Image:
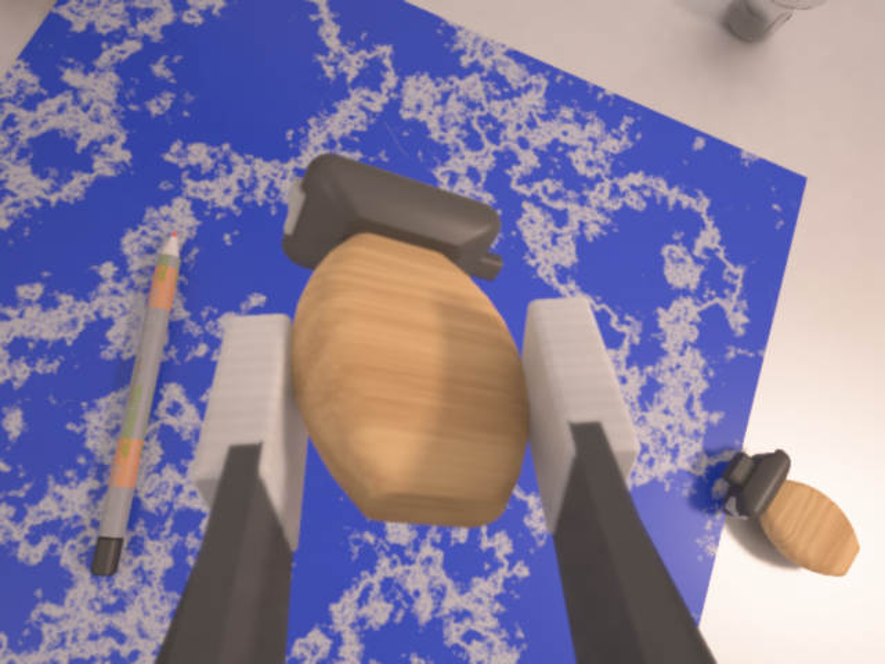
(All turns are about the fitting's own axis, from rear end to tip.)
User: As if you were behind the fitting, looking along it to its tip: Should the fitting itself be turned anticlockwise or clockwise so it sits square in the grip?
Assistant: Anticlockwise
